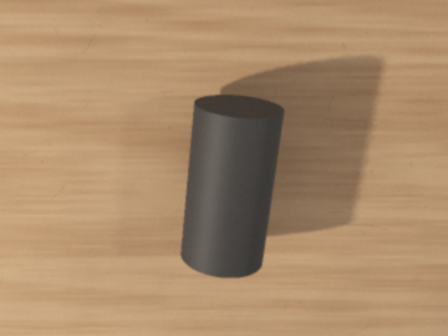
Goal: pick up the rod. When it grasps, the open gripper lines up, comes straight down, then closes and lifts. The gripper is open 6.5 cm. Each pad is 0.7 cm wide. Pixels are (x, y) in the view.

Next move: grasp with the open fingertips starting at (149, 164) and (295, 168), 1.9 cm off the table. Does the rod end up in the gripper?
Yes.
